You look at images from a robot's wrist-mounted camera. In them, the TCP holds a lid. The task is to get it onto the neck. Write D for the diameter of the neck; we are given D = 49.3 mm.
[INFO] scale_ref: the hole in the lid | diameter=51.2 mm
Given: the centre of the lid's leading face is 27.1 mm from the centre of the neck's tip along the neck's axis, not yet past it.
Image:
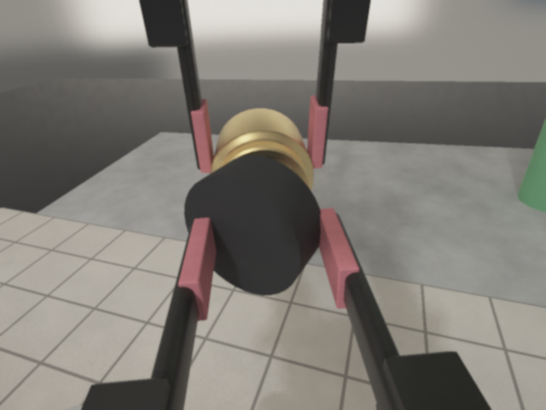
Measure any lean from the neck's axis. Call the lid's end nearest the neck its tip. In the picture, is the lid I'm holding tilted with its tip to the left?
No
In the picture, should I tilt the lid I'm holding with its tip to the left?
Yes
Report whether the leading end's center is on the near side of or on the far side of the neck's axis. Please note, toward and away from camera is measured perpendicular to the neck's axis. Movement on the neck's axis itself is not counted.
near side
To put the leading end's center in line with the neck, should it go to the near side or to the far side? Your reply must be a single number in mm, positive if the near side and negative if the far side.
-4.2
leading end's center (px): [265, 213]
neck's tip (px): [263, 192]
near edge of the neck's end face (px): [260, 150]
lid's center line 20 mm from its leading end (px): [240, 237]
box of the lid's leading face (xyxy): [215, 154, 323, 265]
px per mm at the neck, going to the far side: 1.7
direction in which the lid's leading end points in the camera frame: [0.49, -0.46, 0.74]
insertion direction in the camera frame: [-0.06, -0.51, 0.86]
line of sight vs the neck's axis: 29°
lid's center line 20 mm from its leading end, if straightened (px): [267, 240]
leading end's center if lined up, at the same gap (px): [266, 221]
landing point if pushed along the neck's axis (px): [263, 185]
